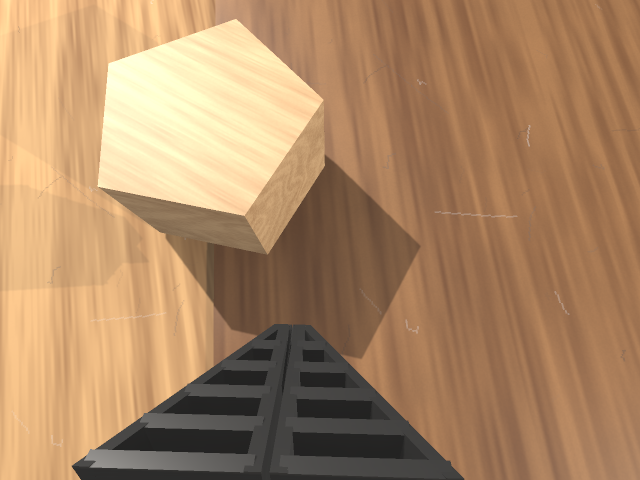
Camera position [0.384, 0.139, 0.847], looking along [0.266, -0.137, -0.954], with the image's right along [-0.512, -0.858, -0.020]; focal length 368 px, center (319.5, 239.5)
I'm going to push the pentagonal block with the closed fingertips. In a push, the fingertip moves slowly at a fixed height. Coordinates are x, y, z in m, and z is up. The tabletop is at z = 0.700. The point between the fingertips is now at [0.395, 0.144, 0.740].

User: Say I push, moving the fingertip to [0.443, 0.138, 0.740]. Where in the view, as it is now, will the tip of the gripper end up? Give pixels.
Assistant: [235, 188]

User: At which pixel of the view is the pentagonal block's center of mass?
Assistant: [221, 148]

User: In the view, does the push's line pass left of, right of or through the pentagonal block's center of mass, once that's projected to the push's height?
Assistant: Through it

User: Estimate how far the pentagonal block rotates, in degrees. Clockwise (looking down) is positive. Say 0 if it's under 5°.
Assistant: 0

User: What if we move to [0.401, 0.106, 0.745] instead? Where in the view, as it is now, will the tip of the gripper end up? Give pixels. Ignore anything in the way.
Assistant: [397, 242]

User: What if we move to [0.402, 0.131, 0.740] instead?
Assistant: [319, 287]

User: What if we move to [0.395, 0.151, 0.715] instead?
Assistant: [283, 346]

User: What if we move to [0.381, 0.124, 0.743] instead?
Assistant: [379, 337]
